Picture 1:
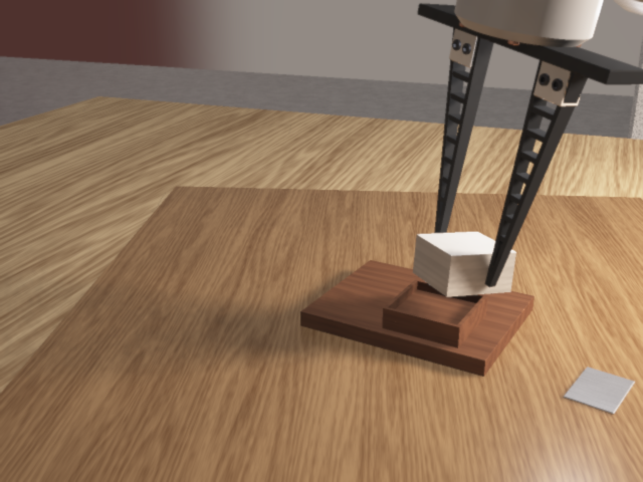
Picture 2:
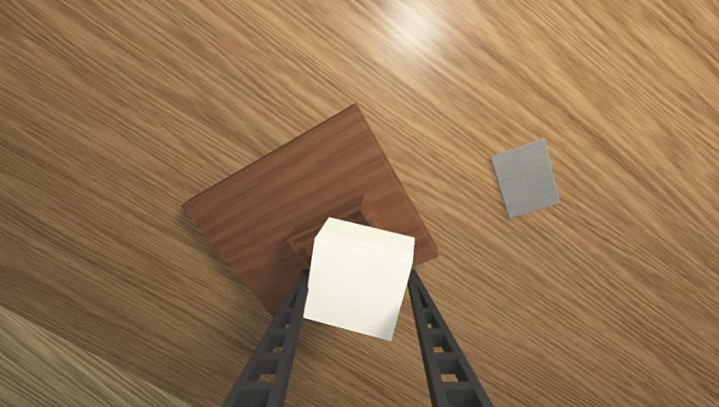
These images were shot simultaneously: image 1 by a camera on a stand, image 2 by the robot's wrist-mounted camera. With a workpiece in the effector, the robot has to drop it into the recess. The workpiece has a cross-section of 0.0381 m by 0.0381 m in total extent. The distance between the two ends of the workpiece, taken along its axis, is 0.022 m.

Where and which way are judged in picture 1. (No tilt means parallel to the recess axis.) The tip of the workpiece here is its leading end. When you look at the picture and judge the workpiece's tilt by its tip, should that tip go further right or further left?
The tip should go further right.
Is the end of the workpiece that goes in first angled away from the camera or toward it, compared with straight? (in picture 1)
toward
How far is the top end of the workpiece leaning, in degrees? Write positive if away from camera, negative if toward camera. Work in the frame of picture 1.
+6°
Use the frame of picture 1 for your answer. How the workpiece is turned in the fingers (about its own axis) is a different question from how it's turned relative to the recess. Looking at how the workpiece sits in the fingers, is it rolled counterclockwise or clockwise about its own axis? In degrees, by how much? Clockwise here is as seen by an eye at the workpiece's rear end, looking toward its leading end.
Clockwise, 10°
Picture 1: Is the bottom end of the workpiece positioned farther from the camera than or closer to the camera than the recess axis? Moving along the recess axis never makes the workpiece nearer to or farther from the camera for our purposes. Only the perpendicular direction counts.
Closer
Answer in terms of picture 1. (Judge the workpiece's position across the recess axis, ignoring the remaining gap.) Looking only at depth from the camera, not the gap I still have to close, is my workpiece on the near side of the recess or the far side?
It's on the near side.
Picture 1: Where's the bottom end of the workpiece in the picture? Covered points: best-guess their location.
x=460, y=282
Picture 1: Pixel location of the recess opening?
x=436, y=301
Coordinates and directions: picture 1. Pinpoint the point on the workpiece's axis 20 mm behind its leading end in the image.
x=464, y=246
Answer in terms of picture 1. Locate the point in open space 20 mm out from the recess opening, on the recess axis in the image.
x=438, y=268
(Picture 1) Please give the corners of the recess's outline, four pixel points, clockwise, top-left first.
x=387, y=307, x=417, y=281, x=483, y=296, x=457, y=324
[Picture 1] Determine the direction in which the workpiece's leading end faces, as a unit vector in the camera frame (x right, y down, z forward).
[-0.06, 0.96, 0.28]
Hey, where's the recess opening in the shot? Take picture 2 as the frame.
x=345, y=257
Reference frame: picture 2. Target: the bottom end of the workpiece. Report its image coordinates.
x=363, y=264
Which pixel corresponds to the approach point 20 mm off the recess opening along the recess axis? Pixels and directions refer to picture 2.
x=338, y=282
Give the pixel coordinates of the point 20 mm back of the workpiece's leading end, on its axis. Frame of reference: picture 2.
x=355, y=289
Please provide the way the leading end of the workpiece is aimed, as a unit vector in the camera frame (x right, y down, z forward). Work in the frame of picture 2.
[0.18, -0.35, 0.92]
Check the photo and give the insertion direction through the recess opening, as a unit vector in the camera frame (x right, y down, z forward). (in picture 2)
[0.13, -0.44, 0.89]
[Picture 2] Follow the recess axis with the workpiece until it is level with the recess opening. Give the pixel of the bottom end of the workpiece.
x=367, y=247
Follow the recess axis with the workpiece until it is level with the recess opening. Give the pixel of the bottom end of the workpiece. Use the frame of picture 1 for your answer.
x=458, y=306
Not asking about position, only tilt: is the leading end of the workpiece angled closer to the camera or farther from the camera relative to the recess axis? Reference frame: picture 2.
Farther
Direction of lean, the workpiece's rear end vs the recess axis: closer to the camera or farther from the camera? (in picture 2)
Closer
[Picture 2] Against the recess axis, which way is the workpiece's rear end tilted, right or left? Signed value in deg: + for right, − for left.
-4
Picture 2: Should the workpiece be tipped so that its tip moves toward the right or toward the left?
Its tip should move toward the left.
